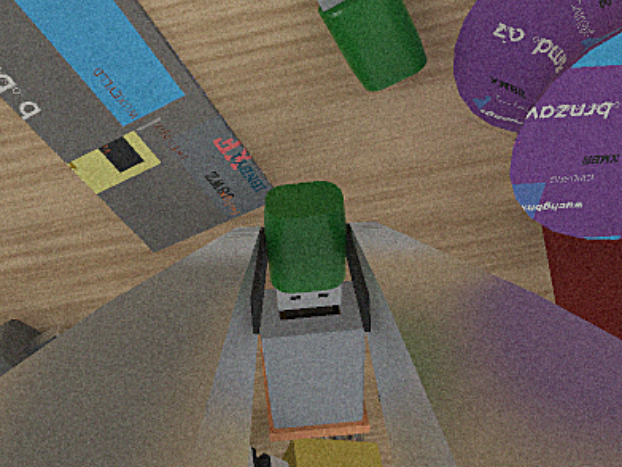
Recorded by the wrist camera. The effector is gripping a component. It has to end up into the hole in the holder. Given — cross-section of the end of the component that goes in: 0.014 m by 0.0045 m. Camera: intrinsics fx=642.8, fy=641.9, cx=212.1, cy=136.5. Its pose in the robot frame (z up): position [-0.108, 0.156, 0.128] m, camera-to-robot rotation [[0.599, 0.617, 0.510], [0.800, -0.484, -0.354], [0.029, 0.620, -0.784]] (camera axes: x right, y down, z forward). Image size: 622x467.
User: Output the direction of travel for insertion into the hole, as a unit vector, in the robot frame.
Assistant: [0.87, -0.49, 0.00]
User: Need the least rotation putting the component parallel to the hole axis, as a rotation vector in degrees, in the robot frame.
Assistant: [0, 0, 0]
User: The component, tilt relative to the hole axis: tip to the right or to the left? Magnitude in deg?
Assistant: 1° left
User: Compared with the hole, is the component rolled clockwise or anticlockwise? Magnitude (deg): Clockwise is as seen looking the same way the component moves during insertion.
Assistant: 0°
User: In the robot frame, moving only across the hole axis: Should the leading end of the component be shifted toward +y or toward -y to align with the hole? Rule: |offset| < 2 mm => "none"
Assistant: none
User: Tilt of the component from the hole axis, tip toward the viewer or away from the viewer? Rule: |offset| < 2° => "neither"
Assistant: neither
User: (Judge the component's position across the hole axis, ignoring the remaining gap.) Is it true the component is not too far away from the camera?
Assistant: Yes
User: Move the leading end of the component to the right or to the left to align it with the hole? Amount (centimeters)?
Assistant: 0.00 cm
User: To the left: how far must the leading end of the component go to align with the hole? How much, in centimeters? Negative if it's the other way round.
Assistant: 0.00
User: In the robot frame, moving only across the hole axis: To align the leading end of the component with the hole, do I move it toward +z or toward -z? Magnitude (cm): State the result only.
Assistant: 0.31 cm -z
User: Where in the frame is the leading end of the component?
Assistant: (308, 299)
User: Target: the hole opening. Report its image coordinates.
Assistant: (308, 308)
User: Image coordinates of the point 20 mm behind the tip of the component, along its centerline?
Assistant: (305, 240)
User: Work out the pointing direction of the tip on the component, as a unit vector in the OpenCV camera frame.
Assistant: [0.12, 0.77, 0.62]
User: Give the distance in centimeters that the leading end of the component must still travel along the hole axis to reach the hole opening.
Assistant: 0.75 cm
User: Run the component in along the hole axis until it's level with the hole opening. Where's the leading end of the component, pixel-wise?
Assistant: (309, 319)
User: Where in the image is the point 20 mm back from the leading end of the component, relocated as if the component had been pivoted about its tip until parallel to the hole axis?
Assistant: (304, 240)
